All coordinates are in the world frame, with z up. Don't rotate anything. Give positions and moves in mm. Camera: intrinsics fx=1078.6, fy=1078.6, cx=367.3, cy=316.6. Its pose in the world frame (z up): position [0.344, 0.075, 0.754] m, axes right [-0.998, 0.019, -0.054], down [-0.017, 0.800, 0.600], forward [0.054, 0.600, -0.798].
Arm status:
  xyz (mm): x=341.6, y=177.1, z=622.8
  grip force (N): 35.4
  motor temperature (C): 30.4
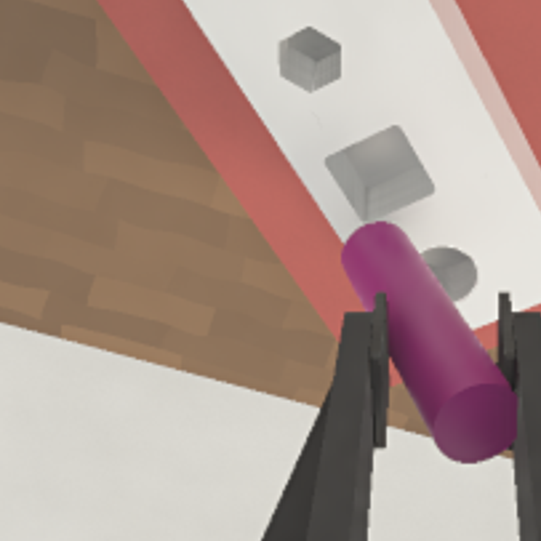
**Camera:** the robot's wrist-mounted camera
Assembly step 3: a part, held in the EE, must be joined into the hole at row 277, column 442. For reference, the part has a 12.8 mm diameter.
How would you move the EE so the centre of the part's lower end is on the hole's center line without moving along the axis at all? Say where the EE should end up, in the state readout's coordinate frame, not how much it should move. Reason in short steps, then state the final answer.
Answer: Now at x=341.6, y=177.1, z=622.8
Move by x=-11.9, y=9.5, z=0.0
x: 341.6 - 11.9 = 329.7
y: 177.1 + 9.5 = 186.6
z: 622.8 + 0.0 = 622.8
So: x=329.7, y=186.6, z=622.8
